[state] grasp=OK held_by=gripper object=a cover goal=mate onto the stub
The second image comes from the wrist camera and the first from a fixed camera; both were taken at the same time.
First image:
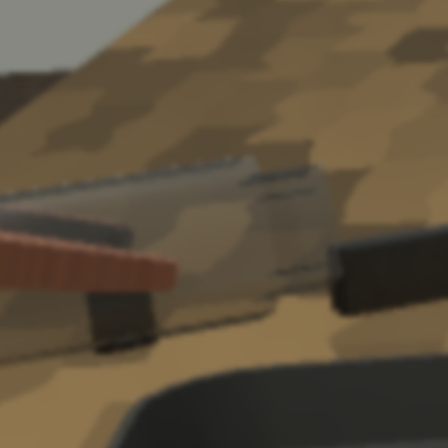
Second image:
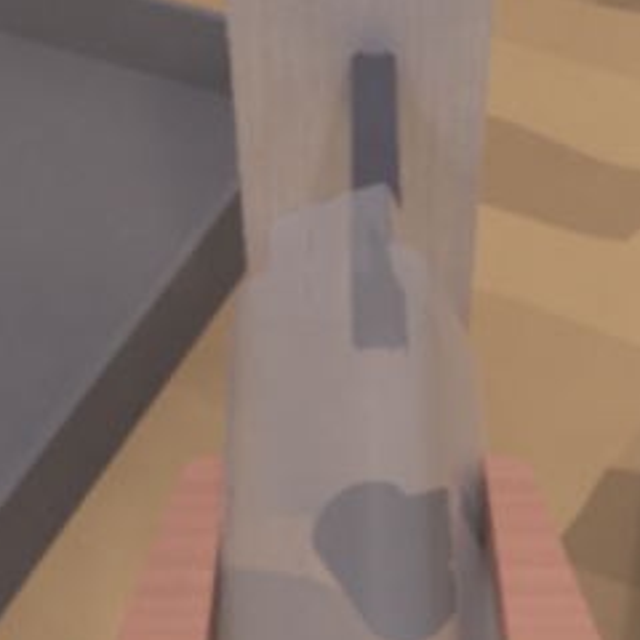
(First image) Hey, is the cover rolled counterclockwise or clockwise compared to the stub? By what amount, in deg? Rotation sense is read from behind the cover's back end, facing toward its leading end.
21° counterclockwise
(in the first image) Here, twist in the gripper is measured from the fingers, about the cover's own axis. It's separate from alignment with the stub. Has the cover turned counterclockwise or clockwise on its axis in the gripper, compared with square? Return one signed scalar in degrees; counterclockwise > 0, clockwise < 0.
+21
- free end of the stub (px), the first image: (331, 282)
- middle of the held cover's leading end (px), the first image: (323, 226)
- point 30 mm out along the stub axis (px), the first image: (149, 314)
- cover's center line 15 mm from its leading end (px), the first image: (234, 241)
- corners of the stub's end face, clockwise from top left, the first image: (325, 247), (334, 253), (338, 316), (328, 310)
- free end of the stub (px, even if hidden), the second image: (377, 320)
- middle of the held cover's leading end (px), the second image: (358, 262)
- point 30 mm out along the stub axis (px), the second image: (380, 540)
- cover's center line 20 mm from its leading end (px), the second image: (360, 405)
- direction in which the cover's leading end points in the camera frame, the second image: [0.00, -0.79, 0.62]
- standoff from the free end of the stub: 0.2 mm
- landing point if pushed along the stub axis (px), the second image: (358, 261)
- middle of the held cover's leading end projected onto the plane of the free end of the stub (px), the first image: (324, 226)
